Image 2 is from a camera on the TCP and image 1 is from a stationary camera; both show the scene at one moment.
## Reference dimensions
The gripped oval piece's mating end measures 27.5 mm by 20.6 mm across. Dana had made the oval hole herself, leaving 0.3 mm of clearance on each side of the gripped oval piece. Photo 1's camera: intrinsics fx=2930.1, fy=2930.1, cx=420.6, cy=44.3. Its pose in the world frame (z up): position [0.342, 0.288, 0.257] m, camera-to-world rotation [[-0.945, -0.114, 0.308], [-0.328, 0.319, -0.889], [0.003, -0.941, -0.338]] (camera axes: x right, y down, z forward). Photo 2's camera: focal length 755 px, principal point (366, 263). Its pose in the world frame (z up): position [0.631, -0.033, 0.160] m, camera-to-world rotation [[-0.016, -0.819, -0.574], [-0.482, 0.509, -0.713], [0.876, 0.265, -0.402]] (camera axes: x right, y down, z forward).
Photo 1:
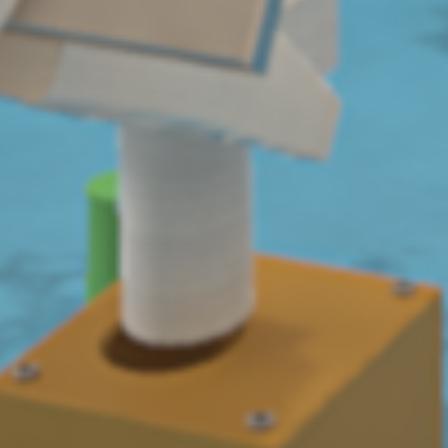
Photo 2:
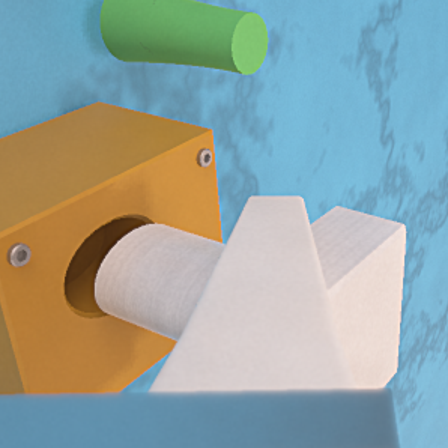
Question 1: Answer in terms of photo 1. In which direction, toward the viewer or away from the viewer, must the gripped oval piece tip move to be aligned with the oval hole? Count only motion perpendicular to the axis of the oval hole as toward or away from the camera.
Toward
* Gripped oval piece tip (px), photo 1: (189, 310)
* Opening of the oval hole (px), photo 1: (171, 336)
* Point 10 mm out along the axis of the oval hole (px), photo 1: (170, 282)
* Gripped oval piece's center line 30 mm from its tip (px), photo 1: (185, 148)
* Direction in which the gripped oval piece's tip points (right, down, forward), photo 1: [0.00, 0.94, 0.34]
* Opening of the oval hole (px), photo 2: (115, 265)
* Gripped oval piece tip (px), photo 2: (139, 269)
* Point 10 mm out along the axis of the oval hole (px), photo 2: (148, 277)
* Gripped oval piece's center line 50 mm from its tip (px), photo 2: (323, 334)
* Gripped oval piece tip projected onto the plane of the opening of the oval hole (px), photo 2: (128, 264)
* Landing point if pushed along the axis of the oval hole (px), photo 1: (190, 329)
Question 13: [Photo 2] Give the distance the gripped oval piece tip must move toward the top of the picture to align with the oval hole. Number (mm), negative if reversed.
-1.1
